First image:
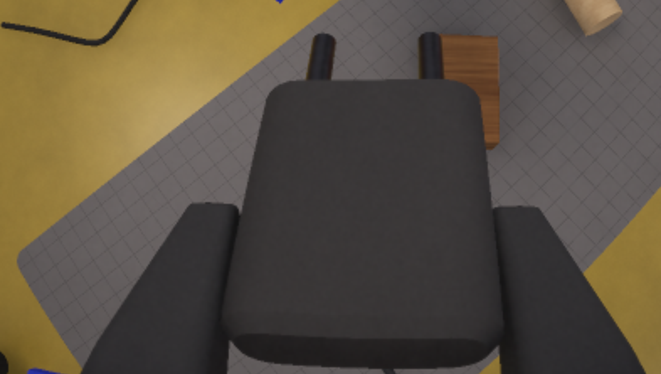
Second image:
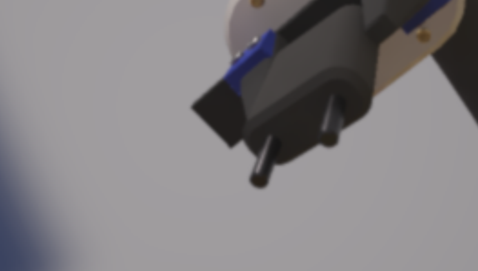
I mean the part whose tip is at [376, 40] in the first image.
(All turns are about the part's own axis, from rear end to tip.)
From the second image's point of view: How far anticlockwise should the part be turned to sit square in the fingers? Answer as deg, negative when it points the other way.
4
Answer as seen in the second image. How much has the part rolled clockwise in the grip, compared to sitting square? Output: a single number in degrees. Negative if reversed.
4
